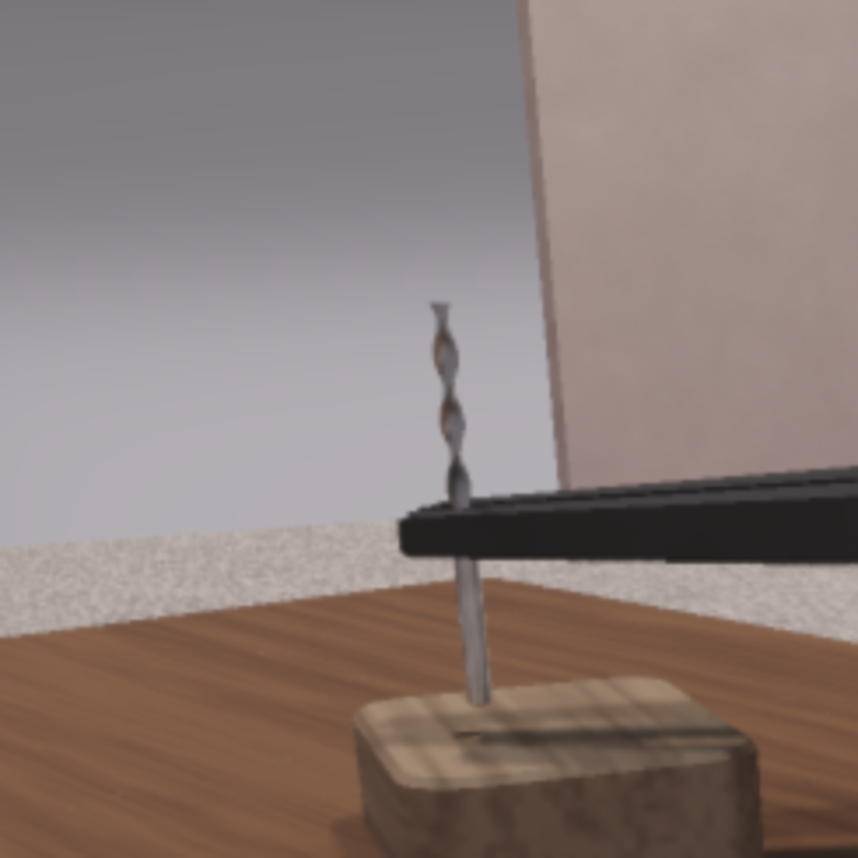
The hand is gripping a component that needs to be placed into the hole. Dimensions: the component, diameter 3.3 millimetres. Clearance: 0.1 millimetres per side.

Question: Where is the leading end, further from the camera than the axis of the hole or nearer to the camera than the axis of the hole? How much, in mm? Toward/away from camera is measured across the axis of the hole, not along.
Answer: Can't tell exactly from this view: probably between 6.0 mm nearer and 4.0 mm further. I'd look again from closer, or from another side.
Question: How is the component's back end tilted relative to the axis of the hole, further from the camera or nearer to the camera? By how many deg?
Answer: Nearer, 0.1°
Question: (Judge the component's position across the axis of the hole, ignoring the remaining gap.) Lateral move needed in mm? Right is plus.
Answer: -2.3 mm
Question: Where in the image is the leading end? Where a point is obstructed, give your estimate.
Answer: [480, 703]
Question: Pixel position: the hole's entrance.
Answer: [466, 734]
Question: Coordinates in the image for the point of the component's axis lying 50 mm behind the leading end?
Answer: [441, 317]
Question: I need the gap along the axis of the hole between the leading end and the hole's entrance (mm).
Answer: 3.6 mm
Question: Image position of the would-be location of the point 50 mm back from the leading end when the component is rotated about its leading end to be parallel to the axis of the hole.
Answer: [441, 317]
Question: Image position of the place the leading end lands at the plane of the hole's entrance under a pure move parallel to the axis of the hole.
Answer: [483, 730]
